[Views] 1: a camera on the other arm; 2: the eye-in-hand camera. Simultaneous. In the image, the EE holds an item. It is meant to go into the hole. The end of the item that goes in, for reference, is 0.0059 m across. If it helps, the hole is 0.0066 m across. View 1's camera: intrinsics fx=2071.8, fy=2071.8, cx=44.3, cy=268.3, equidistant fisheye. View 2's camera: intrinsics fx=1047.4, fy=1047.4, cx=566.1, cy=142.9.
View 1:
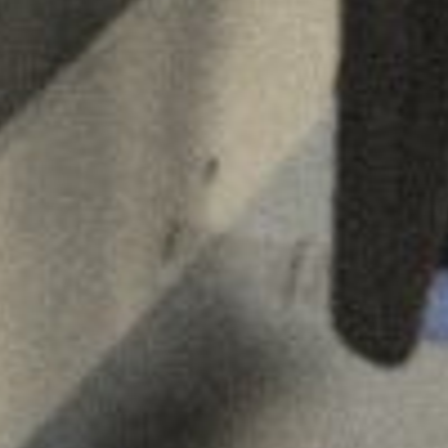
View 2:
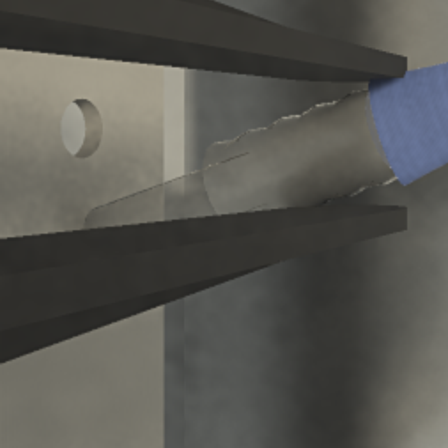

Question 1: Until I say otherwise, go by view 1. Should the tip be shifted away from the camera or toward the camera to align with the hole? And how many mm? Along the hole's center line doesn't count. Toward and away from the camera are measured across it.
6.6 mm away
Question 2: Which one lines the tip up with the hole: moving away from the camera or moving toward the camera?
Away
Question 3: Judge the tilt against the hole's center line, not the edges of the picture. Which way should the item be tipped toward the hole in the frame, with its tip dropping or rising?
rising
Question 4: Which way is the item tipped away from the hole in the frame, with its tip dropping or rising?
dropping
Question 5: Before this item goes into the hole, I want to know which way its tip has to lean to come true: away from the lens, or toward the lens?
Away from the lens
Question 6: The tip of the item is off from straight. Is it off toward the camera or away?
toward
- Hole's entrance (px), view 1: (205, 179)
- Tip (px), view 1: (170, 241)
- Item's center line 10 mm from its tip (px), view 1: (243, 259)
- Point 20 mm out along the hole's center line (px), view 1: (330, 244)
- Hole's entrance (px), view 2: (82, 128)
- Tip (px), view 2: (103, 233)
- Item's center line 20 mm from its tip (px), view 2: (258, 177)
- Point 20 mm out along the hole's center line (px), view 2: (244, 127)
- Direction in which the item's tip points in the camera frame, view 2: [-0.92, 0.31, 0.23]
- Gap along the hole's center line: 2.4 mm
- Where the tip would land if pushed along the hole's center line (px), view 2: (84, 232)
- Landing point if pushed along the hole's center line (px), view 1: (155, 233)
